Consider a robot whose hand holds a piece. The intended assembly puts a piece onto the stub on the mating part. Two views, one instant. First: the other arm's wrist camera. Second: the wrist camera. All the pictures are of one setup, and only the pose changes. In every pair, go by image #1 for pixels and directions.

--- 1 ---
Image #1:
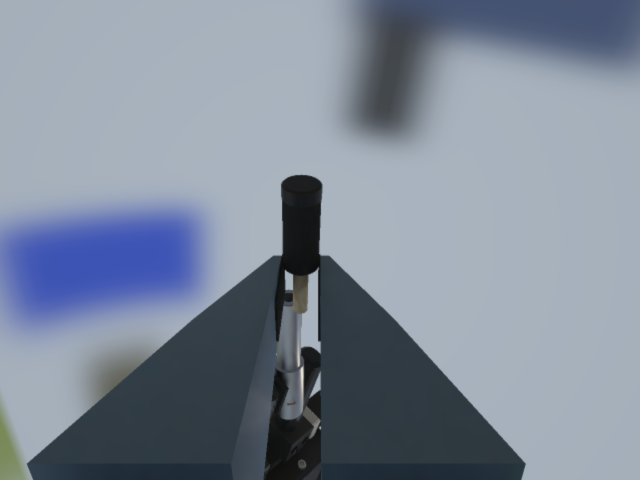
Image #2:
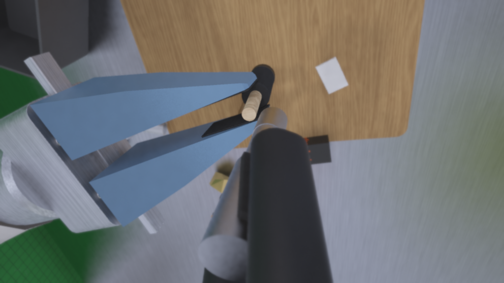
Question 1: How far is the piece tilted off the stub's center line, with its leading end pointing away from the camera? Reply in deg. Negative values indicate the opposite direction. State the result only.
4

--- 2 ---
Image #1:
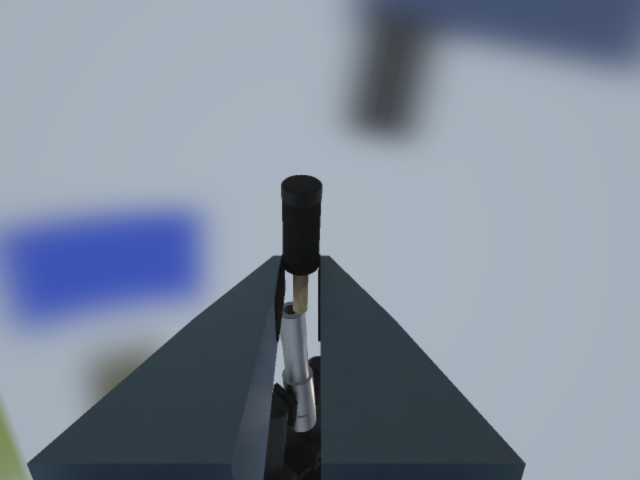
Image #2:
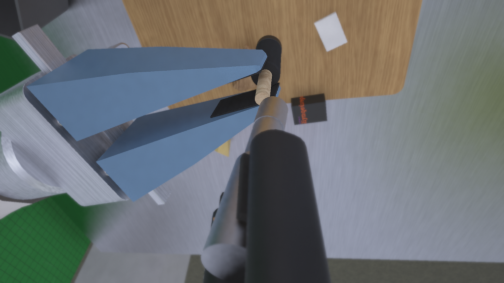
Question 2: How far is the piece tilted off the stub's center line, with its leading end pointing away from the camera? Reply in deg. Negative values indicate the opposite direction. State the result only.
4

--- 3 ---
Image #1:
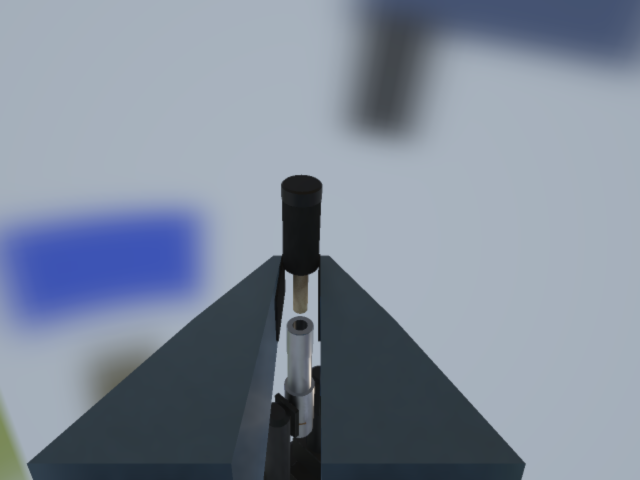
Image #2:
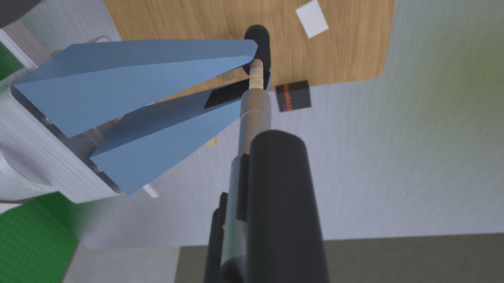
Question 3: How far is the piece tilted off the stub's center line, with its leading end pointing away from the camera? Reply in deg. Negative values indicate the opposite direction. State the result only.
0

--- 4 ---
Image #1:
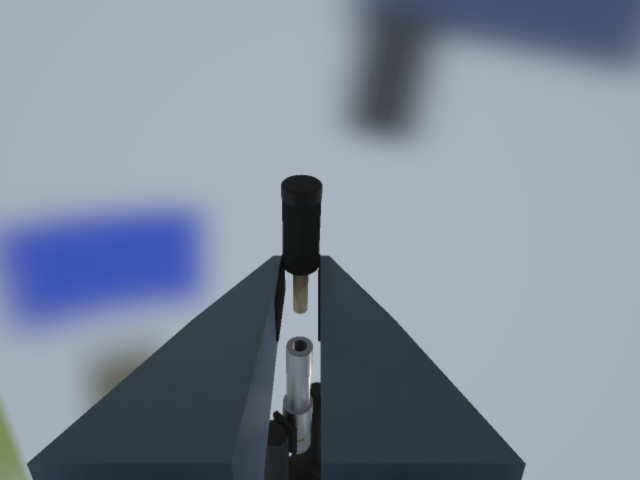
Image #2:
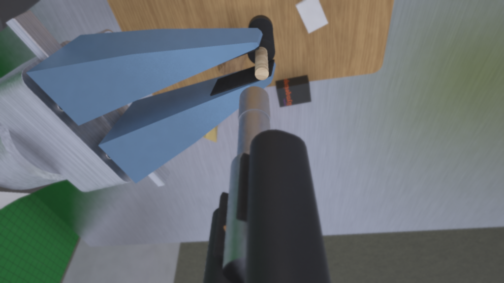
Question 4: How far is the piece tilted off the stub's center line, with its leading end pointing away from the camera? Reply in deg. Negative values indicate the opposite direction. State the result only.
0

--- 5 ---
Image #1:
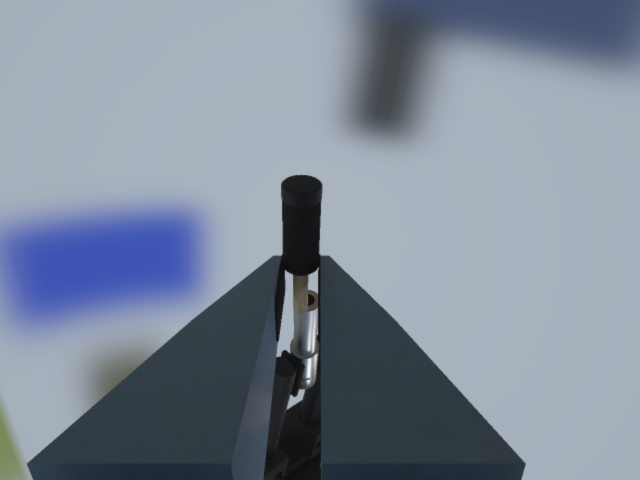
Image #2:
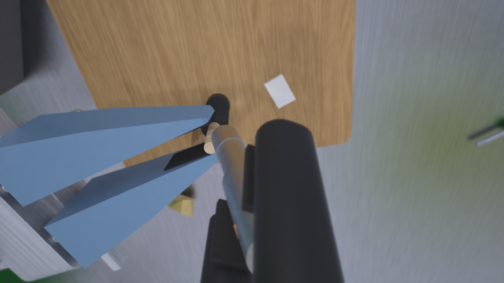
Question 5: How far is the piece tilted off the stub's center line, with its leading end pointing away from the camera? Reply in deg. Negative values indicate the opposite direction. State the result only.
-12
